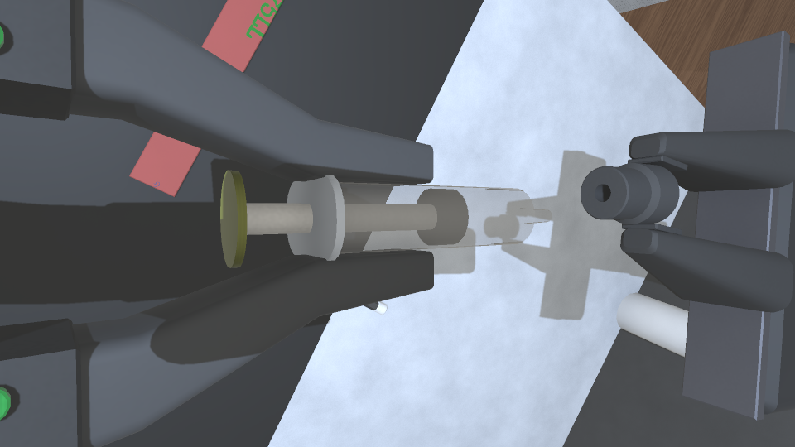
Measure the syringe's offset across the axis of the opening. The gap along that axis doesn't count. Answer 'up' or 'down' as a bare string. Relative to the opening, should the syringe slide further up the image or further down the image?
up
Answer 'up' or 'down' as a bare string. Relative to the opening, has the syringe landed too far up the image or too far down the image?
down
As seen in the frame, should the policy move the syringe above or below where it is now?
Above
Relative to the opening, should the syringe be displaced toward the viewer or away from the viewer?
Toward the viewer
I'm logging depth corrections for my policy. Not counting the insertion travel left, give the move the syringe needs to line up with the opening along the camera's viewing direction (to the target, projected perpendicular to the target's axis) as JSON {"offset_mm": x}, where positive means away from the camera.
{"offset_mm": -7.1}
